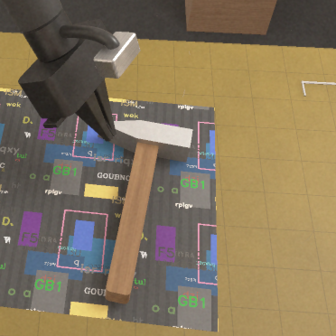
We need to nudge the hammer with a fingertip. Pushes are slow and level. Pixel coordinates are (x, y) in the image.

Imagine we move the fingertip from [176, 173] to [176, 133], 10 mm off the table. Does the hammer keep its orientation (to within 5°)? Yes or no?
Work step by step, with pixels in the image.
In the image, it goes mostly up.
The center of mass is at [150, 147].
The push's line passes right of the center of mass.
Pushing up, right of the center of mass, turns it counterclockwise.
Answer: No
